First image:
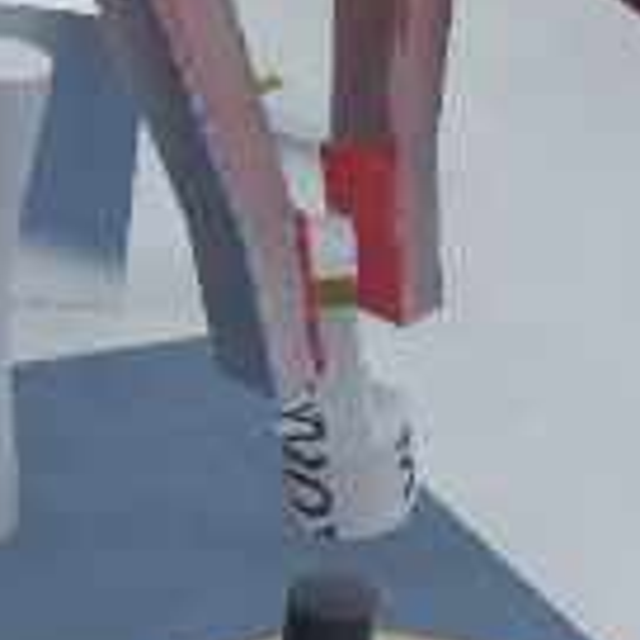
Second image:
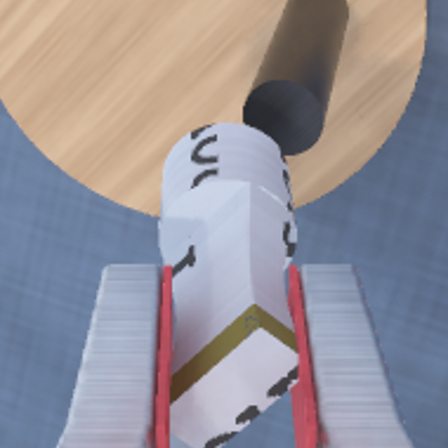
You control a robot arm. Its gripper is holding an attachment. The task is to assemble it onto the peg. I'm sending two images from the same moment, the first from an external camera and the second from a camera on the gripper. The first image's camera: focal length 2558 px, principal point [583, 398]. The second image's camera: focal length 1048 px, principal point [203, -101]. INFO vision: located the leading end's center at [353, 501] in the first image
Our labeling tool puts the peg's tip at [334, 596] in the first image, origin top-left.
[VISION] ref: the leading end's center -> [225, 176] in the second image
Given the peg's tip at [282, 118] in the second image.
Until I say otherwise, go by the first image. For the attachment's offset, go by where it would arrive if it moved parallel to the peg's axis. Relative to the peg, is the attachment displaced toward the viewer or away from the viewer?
Away from the viewer
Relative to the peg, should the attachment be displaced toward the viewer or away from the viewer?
Toward the viewer
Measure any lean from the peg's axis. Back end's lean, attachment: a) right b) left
b
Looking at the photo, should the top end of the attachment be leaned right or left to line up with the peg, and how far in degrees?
Right, 12.8°
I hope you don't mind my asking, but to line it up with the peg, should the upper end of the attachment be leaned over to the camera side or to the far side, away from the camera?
Far side
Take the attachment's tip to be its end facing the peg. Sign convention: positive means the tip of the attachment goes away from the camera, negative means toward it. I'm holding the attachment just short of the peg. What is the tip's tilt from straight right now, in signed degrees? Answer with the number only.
4.9
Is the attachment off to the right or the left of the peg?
It's off to the right.
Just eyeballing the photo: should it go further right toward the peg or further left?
It should go further left.
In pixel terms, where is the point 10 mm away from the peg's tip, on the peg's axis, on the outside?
[342, 544]
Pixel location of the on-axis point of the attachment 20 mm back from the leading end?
[341, 399]
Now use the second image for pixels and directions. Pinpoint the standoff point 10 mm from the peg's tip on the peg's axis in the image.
[275, 142]
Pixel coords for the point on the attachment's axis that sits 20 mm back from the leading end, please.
[228, 252]
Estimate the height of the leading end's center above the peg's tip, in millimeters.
12.2
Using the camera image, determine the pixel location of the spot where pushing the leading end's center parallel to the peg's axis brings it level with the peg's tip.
[238, 145]
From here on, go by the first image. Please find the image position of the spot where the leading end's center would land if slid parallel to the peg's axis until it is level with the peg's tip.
[343, 564]
